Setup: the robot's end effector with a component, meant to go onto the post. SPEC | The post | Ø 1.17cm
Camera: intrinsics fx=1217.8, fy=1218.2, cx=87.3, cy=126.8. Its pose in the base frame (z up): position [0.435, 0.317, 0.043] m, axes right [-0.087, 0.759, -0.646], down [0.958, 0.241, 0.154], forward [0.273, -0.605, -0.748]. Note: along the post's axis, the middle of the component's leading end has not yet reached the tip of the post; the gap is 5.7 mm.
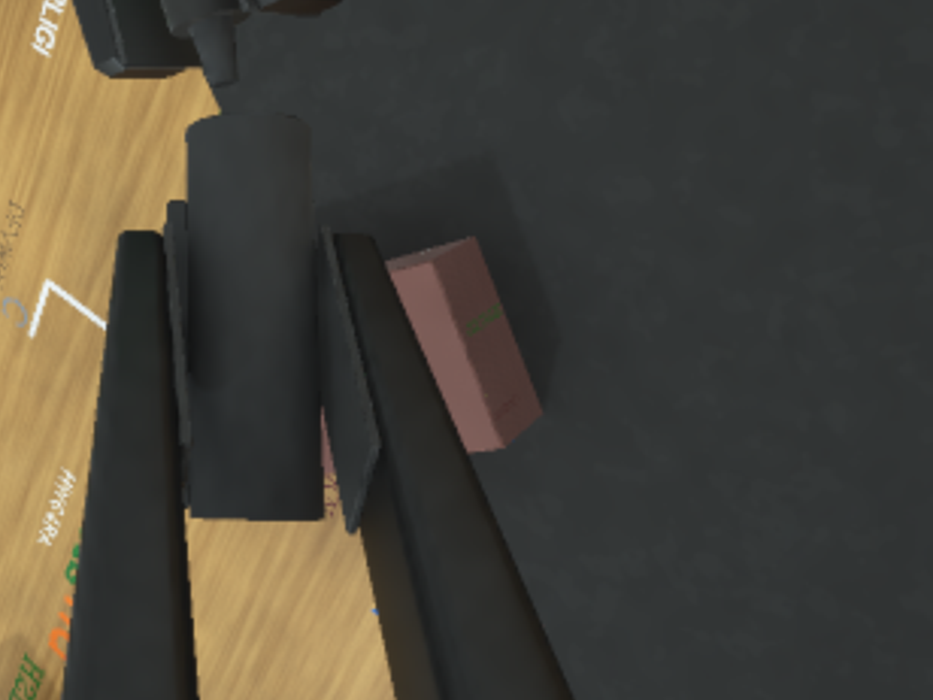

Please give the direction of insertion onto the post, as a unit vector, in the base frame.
[-0.85, -0.51, -0.14]
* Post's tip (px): (225, 83)
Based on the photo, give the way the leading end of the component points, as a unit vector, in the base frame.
[-0.85, -0.39, -0.36]
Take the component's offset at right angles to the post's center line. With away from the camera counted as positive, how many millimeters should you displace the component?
-4.1 mm
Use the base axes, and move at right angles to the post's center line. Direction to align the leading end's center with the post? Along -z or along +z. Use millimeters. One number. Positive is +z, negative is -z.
4.0
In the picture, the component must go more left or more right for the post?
More left
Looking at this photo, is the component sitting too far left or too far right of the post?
It's sitting too far right.
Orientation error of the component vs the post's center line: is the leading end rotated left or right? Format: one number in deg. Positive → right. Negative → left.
12
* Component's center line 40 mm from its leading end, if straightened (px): (326, 439)
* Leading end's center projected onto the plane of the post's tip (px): (236, 86)
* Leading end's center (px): (247, 128)
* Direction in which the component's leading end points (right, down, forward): [0.01, -0.96, 0.28]
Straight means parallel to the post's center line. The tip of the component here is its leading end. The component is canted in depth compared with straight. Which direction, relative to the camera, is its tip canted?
Away from the camera
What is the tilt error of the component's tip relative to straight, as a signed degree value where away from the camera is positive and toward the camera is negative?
+8°
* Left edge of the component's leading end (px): (185, 131)
